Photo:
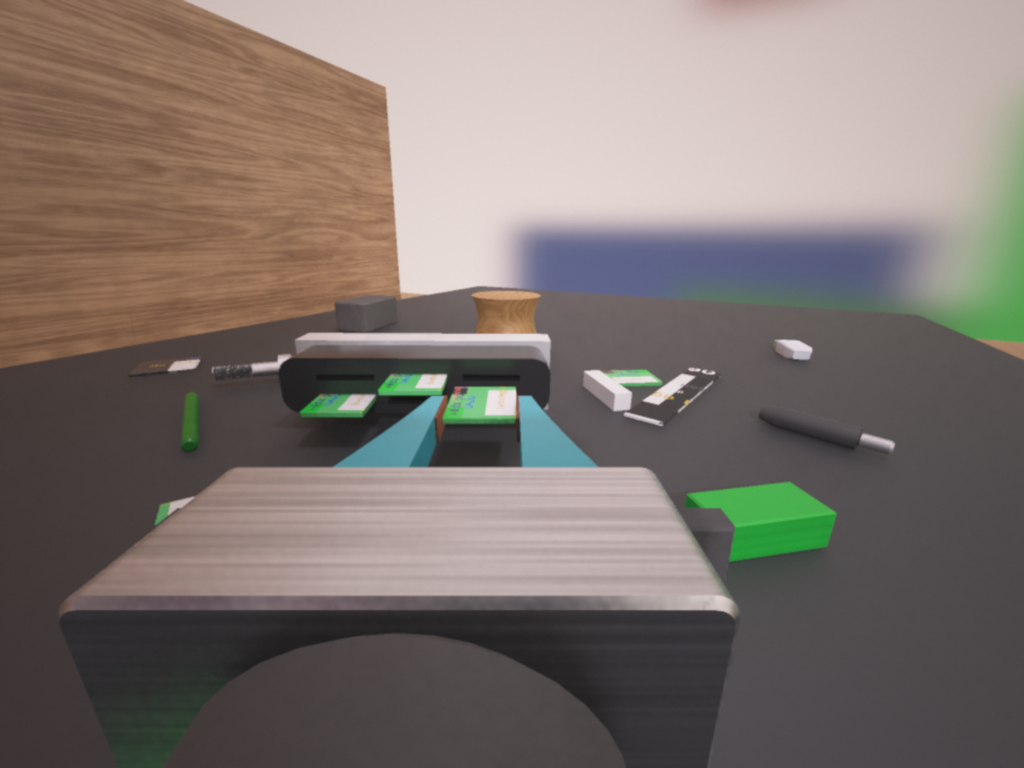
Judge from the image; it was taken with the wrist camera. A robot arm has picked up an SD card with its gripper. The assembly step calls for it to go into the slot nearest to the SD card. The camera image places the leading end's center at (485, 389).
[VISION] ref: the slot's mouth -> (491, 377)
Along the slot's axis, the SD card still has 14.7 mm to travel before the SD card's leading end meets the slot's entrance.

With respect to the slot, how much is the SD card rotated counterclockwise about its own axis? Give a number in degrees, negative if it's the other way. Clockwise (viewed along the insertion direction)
1
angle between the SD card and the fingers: 0°
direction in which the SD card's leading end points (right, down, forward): [0.00, -0.31, 0.95]
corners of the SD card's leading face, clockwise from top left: (455, 386), (515, 386), (515, 391), (455, 391)
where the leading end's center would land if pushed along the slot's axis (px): (486, 378)
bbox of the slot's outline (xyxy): [462, 374, 520, 380]
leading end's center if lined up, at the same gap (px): (490, 389)
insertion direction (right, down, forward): [-0.02, -0.32, 0.95]
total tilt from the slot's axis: 1°
